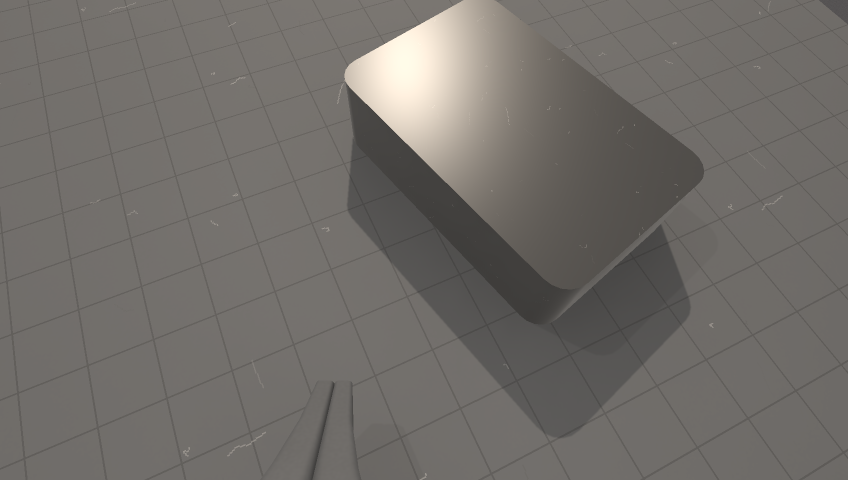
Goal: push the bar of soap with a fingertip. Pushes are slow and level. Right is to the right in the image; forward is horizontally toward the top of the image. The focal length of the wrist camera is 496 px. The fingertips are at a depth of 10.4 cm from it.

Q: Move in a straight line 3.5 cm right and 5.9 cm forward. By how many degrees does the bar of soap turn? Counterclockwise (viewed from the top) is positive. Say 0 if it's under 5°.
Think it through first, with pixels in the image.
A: The push goes from [336, 402] to [486, 173].
In the image, it goes mostly up.
The center of mass is at [508, 148].
The push's line passes through the center of mass.
Pushing up, through the center of mass, slides it with almost no turn.
Answer: 0
